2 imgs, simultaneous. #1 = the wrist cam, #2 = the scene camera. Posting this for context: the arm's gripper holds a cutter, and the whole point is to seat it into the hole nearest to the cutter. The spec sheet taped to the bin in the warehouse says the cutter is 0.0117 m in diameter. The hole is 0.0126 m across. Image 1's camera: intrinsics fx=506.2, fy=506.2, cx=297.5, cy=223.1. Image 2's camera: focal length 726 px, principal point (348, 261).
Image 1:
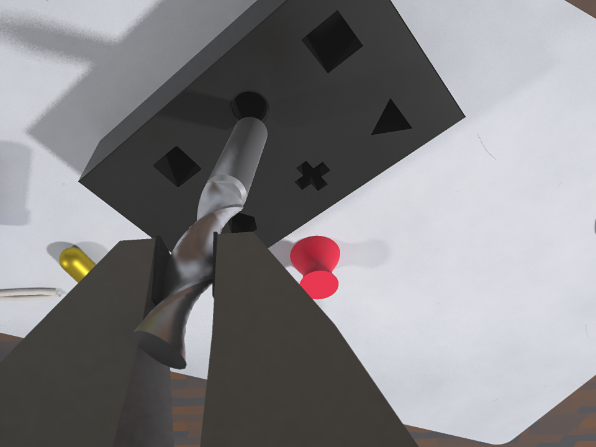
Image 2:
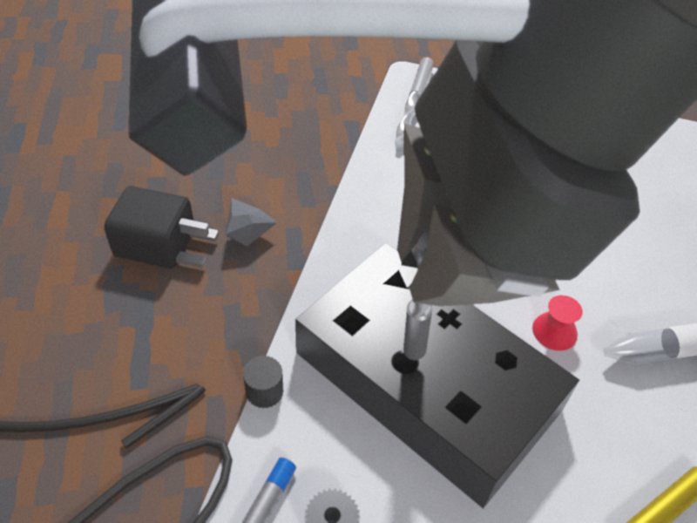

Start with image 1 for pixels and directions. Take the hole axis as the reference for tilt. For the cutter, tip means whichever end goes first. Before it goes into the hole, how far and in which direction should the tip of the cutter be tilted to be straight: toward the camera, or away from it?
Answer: 4.6° toward the camera
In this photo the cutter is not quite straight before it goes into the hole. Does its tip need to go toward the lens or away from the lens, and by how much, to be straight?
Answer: Toward the lens, 4.6°
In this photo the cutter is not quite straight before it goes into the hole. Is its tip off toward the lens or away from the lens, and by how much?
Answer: Away from the lens, 4.6°
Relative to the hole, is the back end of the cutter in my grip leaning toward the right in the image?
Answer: No
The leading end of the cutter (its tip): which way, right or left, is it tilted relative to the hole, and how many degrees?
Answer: Right, 8.2°
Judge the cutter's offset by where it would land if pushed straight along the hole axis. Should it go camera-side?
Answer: Yes.
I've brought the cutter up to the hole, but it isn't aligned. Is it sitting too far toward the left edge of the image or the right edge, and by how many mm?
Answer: The right edge, 1.0 mm
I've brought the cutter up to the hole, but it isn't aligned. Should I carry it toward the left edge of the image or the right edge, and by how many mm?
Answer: The left edge, 1.0 mm
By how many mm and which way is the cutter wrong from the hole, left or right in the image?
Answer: 1.0 mm right
